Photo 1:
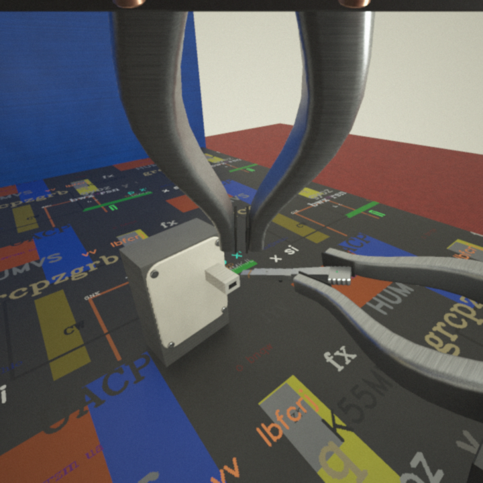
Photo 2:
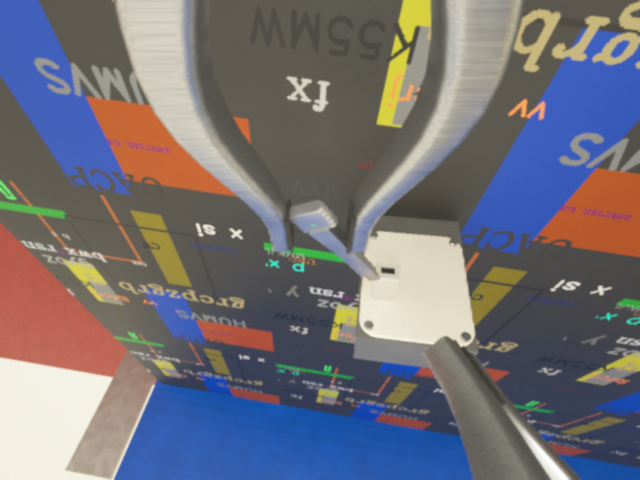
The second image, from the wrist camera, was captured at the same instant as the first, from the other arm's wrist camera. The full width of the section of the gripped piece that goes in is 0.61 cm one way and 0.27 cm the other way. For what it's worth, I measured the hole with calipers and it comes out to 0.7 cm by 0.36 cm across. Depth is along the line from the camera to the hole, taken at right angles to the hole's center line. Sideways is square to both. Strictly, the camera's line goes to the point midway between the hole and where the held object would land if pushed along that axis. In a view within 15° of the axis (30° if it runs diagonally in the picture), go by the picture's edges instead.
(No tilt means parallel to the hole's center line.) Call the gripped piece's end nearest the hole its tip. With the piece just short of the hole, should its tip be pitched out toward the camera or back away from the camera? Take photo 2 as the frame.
Out toward the camera
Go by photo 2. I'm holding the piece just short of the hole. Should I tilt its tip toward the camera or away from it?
Toward the camera.
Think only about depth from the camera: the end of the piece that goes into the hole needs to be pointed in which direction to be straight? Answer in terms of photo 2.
Toward the camera
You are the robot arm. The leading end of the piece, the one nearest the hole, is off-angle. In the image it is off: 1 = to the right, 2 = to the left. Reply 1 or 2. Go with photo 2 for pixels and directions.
1
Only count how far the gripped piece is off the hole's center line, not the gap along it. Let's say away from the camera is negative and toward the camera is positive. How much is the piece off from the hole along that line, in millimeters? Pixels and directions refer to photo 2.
+8.3 mm
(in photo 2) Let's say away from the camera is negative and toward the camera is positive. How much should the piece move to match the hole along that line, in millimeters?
-8.3 mm
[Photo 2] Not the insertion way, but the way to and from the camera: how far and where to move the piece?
8.3 mm farther from the camera
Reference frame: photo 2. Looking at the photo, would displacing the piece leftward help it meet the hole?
No
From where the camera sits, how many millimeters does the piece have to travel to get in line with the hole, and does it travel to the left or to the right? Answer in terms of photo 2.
6.2 mm, to the right
